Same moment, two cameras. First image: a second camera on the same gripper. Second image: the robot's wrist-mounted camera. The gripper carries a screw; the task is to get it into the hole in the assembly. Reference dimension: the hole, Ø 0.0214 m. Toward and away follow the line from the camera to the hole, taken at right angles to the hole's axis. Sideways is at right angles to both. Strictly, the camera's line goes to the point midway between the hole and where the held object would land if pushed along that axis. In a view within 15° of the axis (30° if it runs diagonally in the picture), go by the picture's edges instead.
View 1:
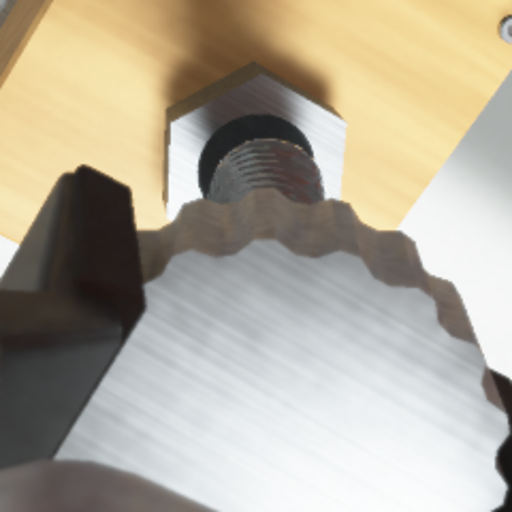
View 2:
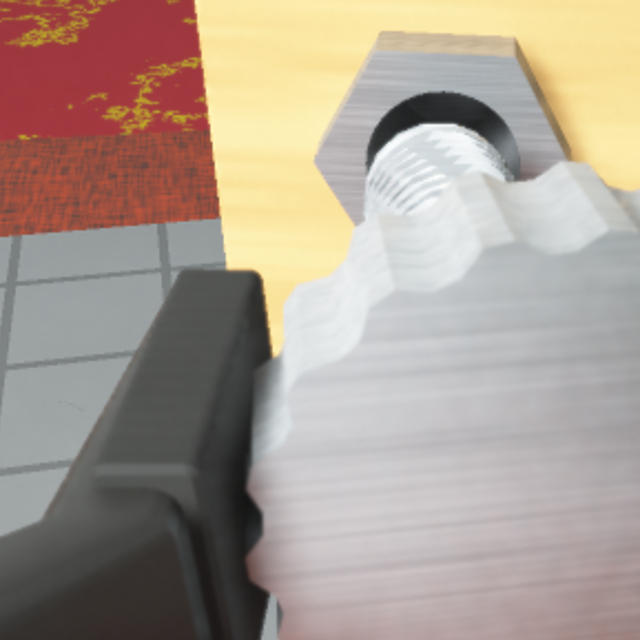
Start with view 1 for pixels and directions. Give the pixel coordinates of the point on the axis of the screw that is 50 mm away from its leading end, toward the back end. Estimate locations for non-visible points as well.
(269, 343)

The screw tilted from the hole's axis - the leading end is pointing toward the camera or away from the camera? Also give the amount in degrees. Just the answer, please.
Away, 6°

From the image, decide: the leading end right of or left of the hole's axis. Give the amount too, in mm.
Right, 0.2 mm

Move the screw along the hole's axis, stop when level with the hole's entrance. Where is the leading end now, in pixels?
(258, 171)

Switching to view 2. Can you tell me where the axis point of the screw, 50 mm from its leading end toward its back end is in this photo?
(508, 384)

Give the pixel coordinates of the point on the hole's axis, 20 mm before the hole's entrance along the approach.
(435, 236)

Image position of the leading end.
(437, 194)

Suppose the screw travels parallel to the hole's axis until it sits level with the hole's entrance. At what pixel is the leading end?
(440, 167)

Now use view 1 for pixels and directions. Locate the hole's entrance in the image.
(256, 170)

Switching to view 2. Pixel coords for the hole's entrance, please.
(443, 167)

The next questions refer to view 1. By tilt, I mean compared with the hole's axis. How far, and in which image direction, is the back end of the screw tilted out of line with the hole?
10° to the left

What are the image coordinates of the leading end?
(268, 190)

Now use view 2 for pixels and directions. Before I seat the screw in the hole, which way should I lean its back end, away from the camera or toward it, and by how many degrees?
Away from the camera, by 6 degrees.

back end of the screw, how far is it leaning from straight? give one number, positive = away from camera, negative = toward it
-6°
